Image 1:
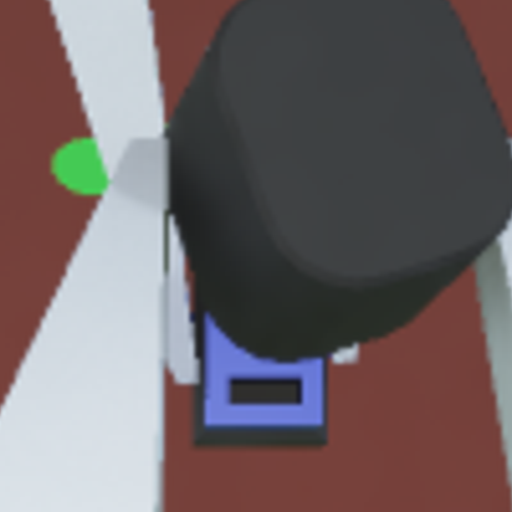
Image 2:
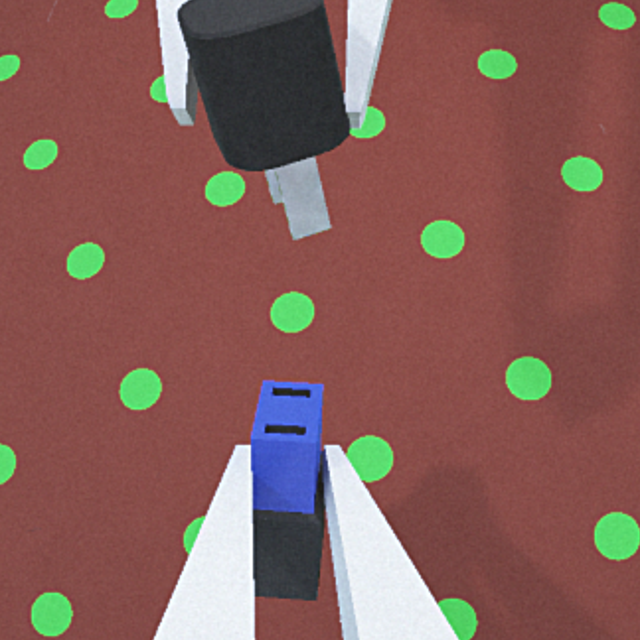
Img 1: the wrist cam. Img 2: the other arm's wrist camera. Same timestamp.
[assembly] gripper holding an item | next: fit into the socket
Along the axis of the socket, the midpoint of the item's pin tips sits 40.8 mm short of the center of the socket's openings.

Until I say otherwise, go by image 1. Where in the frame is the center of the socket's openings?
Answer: (264, 328)

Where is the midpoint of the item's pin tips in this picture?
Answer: (252, 270)

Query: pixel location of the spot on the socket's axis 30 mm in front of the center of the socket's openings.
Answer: (272, 304)

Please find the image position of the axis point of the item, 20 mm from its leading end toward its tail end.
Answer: (307, 198)

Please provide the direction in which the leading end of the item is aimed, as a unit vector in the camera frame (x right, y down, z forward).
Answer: [-0.17, 0.28, 0.94]

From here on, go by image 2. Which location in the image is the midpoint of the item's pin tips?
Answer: (301, 215)

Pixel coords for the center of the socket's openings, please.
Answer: (288, 410)

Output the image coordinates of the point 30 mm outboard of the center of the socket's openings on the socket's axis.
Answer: (289, 267)

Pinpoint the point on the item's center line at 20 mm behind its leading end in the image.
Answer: (274, 109)

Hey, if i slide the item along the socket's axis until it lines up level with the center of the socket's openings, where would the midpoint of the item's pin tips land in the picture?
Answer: (298, 416)

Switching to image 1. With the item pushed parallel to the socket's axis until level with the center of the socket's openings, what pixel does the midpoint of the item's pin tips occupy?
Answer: (244, 309)

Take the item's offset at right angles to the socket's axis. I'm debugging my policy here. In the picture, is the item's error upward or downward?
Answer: Upward

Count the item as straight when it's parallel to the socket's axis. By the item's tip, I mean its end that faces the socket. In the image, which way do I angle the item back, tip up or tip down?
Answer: Tip up

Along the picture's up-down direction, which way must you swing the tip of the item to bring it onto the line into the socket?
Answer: Upward

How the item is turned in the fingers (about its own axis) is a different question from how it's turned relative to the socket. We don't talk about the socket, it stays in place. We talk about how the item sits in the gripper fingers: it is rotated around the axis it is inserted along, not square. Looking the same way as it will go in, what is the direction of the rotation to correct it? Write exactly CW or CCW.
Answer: CW

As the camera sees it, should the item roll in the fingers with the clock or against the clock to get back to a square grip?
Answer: with the clock

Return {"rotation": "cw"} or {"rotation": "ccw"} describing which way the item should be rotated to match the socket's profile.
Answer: {"rotation": "cw"}

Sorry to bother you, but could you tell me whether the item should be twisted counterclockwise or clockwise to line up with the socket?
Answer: Clockwise

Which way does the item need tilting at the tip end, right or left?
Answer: Right

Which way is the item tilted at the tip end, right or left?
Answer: Left

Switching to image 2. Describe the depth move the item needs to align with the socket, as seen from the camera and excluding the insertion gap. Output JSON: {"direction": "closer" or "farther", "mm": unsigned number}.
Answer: {"direction": "farther", "mm": 2}

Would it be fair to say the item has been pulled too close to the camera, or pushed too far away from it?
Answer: pulled

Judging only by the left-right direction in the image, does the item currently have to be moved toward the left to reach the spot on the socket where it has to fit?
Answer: Yes

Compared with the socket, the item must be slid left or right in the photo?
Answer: Left
